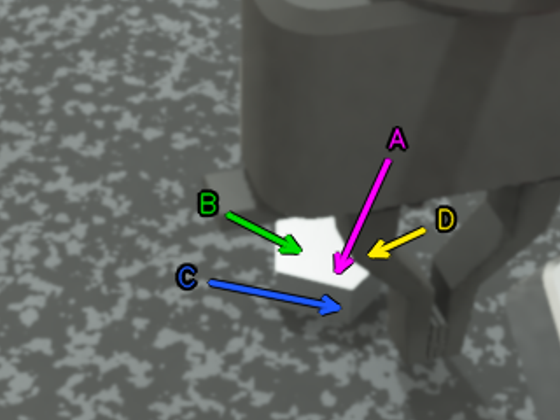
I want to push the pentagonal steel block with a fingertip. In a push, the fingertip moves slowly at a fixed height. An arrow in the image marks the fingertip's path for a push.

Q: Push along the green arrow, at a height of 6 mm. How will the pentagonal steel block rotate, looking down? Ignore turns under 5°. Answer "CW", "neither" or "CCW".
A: neither
